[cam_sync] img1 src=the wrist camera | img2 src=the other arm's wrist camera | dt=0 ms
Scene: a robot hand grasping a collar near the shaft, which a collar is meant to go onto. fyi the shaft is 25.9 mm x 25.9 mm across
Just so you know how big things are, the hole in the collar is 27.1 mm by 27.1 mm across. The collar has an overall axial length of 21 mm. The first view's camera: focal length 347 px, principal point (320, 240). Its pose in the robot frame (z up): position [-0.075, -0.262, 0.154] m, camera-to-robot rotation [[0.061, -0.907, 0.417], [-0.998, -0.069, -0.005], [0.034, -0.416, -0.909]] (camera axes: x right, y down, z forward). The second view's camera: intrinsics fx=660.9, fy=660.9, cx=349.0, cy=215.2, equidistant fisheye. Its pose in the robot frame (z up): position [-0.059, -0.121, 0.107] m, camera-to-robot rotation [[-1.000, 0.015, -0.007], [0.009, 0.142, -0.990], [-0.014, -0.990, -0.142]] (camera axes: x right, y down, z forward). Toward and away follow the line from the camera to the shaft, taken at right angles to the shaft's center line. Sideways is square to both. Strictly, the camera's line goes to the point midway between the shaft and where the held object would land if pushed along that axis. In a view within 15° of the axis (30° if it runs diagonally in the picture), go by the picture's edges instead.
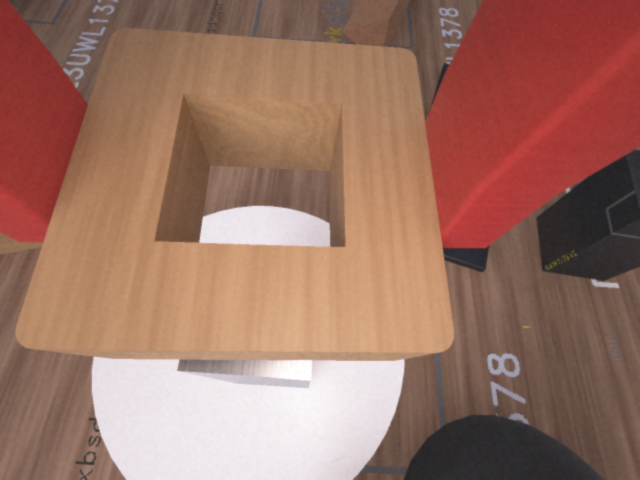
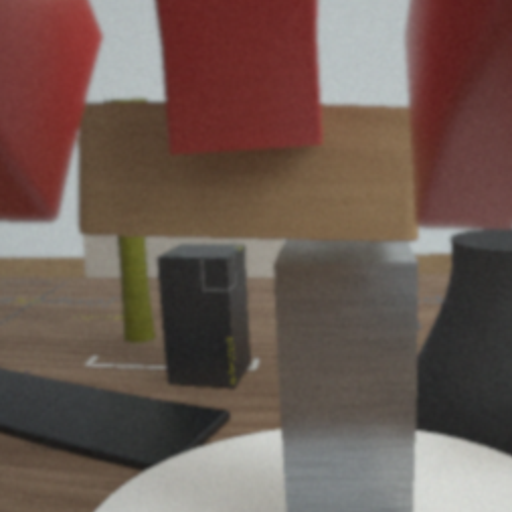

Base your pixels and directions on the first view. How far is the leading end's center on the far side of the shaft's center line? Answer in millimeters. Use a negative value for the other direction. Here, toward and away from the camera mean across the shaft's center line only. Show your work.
The first view: leading end at (267, 221), shaft at (253, 309)
The second view: leading end at (256, 220), shaft at (345, 249)
Let g be the gap along the axis, d the offset away from the first view's camera, and s the offset to the right in the first view
s ≈ 8.7 mm
In the first view it looks 14.3 mm out along the axis: 0.27 g + 0.94 d - 0.2 s = 14.3
In the second view it looks 6.0 mm out along the axis: 0.98 g - 0.08 d + 0.17 s = 6.0
Solving: g = 5.9 mm, d = 15.4 mm
Answer: 15.4
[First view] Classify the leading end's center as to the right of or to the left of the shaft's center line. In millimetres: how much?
Right, 8.7 mm
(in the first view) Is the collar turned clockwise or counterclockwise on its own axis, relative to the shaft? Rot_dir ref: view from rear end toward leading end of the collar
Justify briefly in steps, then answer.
Across its leading end, its midline runs from (131, 217) to (395, 226)
Matched to the shaft, that would run from (133, 209) to (395, 233)
So it's rolled about 3° counterclockwise
Answer: Counterclockwise
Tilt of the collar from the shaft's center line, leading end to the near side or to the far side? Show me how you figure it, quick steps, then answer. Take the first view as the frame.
Leading end at (267, 221)
20 mm back along its center line: (259, 169)
If it were straight, that would be at (254, 164)
The difference has a component of 5.8 px to the near side
At about 5.11 px/mm, that's 5.8 / 5.11 = 1.1 mm
Its rear end leans asin(1.1 / 20) = 3° that way, so its leading end points to the far side
Answer: Far side
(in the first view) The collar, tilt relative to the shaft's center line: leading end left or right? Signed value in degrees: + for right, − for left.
-1
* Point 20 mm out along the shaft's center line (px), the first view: (235, 279)
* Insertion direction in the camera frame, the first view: [-0.03, 0.42, 0.91]
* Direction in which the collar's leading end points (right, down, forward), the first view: [-0.08, 0.37, 0.92]
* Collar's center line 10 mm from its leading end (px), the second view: (257, 170)
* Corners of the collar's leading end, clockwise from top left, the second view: (73, 235), (150, 206), (380, 210), (421, 242)
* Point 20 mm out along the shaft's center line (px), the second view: (344, 147)
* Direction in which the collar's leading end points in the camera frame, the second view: [-0.03, 1.00, 0.10]
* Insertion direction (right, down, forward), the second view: [0.01, 0.99, 0.14]
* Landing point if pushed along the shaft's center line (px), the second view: (257, 249)
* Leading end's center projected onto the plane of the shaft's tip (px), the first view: (269, 233)
